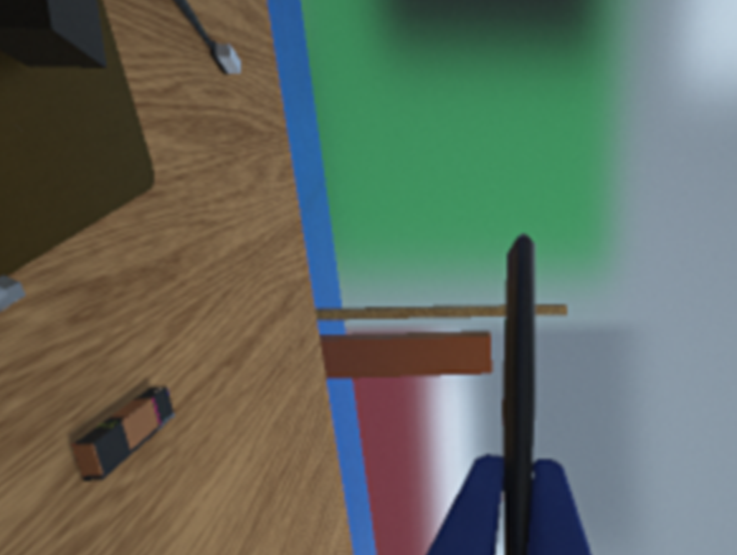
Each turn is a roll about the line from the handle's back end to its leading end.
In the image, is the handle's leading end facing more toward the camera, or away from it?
away
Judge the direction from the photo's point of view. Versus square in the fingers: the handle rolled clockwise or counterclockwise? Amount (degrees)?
29° clockwise
